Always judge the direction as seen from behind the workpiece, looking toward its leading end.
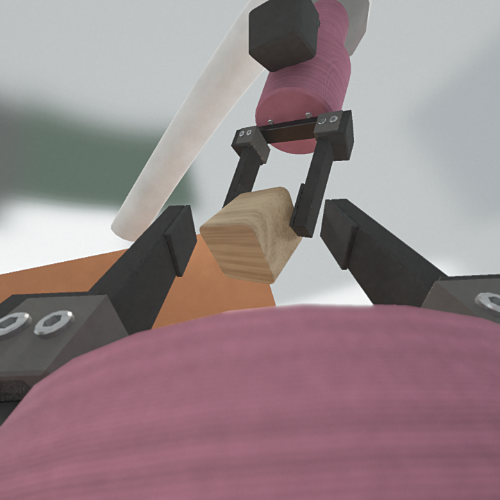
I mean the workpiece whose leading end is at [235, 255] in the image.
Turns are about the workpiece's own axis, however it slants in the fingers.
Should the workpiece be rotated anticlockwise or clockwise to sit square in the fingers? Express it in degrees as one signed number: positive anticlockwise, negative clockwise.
+10
